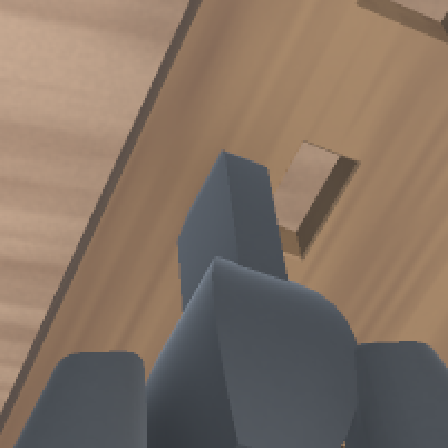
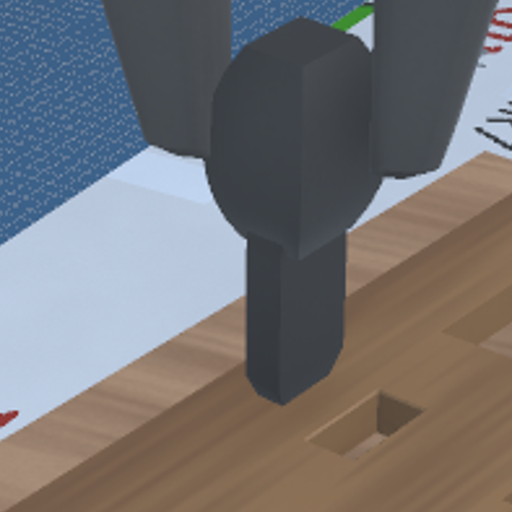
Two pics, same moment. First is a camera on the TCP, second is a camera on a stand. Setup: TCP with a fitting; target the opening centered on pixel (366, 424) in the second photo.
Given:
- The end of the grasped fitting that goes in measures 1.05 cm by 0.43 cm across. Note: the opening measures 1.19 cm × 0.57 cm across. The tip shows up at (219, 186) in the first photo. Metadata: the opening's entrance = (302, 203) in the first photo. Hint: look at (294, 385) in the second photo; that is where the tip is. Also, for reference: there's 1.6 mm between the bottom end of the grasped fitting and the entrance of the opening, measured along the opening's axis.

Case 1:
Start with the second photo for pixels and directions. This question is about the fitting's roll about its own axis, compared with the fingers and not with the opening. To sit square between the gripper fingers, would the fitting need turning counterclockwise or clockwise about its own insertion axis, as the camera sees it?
Counterclockwise
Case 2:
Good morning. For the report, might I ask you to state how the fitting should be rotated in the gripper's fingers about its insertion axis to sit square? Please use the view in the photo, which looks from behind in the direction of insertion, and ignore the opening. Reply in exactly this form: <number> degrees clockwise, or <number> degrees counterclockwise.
25 degrees counterclockwise
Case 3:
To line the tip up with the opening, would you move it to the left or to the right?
Right
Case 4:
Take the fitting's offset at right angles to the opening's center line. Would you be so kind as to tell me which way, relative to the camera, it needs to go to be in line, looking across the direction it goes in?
Toward the camera
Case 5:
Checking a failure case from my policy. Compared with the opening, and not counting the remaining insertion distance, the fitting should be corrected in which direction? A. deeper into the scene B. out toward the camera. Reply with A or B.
B
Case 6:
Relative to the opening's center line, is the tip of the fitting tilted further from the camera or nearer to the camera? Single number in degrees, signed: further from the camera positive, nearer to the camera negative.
2
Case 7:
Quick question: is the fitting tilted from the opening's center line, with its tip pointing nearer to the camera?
No
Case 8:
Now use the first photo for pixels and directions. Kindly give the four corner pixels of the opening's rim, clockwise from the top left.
(303, 143), (357, 163), (301, 259), (249, 241)
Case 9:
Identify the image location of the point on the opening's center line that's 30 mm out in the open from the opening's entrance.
(344, 414)
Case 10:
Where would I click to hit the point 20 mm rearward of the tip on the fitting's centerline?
(236, 325)
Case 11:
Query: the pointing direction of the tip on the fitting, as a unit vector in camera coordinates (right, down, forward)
[-0.07, -0.62, 0.78]
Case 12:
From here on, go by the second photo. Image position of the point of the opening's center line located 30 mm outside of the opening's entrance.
(374, 150)
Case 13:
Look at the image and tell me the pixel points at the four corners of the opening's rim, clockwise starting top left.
(306, 439), (378, 390), (424, 409), (353, 458)
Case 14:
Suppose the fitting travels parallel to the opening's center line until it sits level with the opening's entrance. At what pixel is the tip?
(293, 398)
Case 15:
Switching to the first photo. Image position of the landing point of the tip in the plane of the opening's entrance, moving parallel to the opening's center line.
(218, 178)
